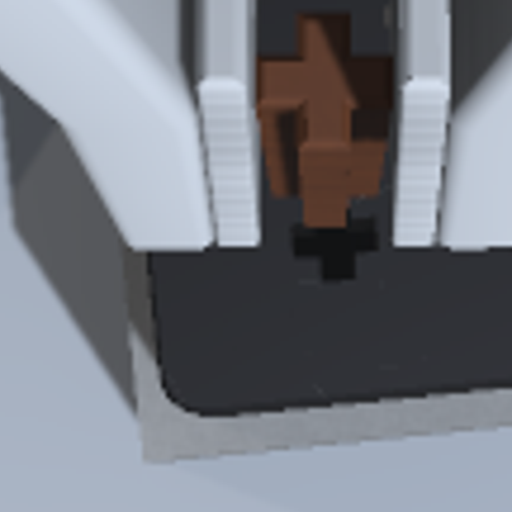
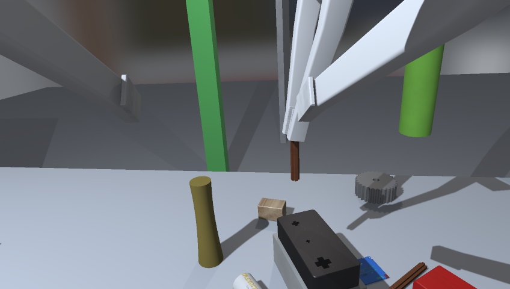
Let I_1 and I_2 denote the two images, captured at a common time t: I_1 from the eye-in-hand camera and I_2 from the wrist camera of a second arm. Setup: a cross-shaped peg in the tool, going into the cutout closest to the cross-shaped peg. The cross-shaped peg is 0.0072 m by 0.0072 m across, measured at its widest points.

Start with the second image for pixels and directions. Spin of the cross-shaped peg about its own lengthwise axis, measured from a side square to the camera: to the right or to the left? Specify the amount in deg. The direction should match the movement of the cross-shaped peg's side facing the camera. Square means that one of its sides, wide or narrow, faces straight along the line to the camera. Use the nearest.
Can't tell exactly from this view: probably between 15 degrees left and 36 degrees right. A closer look or another angle would help.

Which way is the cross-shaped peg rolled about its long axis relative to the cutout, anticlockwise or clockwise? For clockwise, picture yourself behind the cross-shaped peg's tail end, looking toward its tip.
clockwise

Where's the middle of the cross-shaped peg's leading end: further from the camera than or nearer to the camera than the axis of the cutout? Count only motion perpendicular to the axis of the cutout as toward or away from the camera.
further

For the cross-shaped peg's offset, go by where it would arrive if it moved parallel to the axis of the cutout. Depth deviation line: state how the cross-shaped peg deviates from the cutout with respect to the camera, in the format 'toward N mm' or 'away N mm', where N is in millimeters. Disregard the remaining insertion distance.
away 1.0 mm

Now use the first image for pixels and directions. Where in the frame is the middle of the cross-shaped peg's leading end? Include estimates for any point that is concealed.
[324, 177]

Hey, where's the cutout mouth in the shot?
[334, 237]

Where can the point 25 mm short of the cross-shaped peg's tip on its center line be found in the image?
[324, 137]

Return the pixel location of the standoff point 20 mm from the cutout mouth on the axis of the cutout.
[335, 218]

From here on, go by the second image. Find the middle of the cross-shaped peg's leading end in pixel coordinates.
[295, 179]

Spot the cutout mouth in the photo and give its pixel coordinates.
[295, 223]

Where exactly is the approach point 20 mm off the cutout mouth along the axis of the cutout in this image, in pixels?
[295, 205]

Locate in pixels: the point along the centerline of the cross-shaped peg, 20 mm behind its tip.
[294, 159]

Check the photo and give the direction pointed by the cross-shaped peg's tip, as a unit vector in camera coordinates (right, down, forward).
[0.06, 0.93, 0.36]

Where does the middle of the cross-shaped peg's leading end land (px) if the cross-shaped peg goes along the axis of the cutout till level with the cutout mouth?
[295, 222]

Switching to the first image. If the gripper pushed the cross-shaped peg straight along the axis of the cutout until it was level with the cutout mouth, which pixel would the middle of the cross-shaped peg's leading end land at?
[325, 230]
